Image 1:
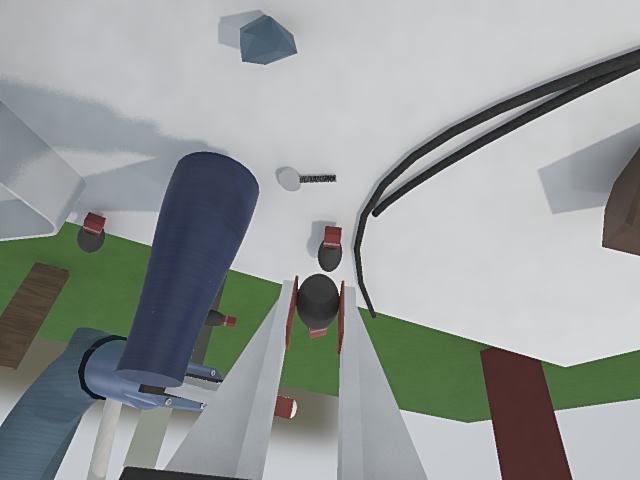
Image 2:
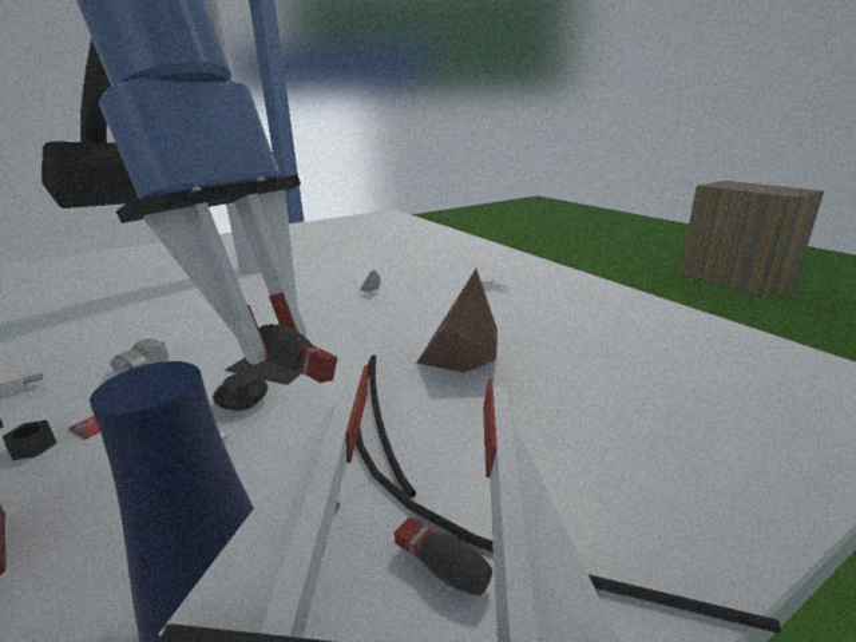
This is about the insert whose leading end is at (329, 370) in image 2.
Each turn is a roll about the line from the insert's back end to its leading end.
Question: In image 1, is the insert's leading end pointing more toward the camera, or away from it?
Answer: away

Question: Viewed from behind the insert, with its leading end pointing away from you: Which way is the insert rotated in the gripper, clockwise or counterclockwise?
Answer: counterclockwise

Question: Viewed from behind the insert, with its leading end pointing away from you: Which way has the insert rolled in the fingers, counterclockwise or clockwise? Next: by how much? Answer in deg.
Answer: 19° counterclockwise

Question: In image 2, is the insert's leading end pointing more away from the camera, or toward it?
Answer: toward
